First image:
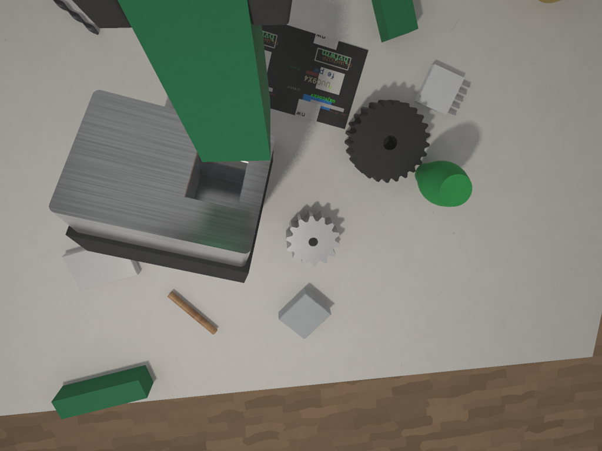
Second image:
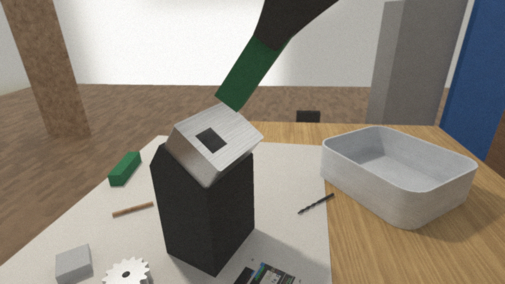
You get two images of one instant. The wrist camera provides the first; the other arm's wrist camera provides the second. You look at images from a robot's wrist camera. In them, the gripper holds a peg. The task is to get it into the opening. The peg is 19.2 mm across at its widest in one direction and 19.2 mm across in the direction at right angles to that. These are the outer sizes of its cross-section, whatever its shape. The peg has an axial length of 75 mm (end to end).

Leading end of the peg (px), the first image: [237, 130]
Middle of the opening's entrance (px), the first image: [217, 178]
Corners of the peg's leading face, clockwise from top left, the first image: [204, 102], [270, 101], [270, 160], [202, 162]
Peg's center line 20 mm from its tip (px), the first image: [224, 87]
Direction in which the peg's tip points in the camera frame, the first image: [0.00, 0.27, 0.96]
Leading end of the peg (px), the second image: [229, 100]
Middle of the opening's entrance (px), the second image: [211, 139]
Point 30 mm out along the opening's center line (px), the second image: [227, 115]
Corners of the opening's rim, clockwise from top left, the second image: [195, 136], [210, 127], [227, 143], [212, 153]
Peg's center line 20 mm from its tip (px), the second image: [245, 78]
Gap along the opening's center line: 45.5 mm
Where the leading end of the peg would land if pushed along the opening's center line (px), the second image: [204, 140]
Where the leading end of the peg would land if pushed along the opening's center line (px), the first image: [231, 188]

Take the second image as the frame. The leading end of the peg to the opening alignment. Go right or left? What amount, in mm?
4.6 mm right

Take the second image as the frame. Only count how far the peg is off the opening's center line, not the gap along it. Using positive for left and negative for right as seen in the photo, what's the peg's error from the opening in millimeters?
+4.6 mm

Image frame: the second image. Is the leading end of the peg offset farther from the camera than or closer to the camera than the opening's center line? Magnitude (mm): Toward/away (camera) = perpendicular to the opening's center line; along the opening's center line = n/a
5.0 mm closer

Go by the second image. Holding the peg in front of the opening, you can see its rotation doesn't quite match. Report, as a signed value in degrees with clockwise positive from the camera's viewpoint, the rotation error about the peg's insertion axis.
-12 degrees

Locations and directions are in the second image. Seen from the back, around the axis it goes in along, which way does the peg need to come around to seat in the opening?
Clockwise

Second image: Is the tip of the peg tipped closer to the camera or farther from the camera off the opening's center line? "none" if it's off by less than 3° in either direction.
Closer

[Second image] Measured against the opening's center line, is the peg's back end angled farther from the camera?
Yes

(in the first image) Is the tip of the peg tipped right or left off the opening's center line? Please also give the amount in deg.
11° right

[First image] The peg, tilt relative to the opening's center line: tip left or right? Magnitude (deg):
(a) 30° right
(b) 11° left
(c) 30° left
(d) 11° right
d
